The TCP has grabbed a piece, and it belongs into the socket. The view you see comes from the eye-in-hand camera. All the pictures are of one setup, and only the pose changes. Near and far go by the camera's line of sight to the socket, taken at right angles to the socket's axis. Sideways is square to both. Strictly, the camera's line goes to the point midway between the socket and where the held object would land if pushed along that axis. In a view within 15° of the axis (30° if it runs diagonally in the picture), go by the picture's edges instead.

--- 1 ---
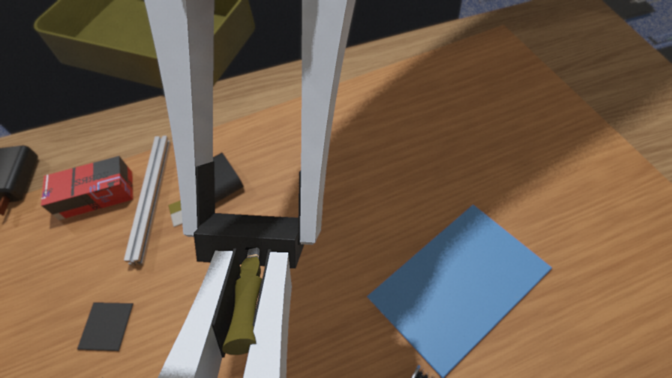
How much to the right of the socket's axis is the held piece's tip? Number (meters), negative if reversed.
0.001
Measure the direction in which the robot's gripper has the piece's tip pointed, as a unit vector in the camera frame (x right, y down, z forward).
[-0.09, -0.36, 0.93]

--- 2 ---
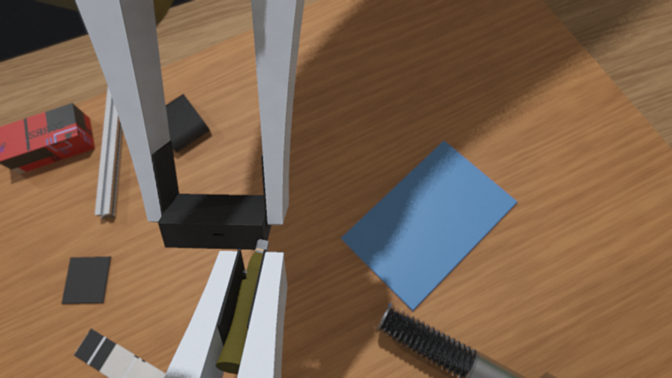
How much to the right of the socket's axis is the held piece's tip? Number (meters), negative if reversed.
0.016
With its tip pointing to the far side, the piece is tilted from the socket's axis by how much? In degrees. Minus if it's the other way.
-1
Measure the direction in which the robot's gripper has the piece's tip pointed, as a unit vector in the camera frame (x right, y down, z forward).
[0.04, -0.57, 0.82]
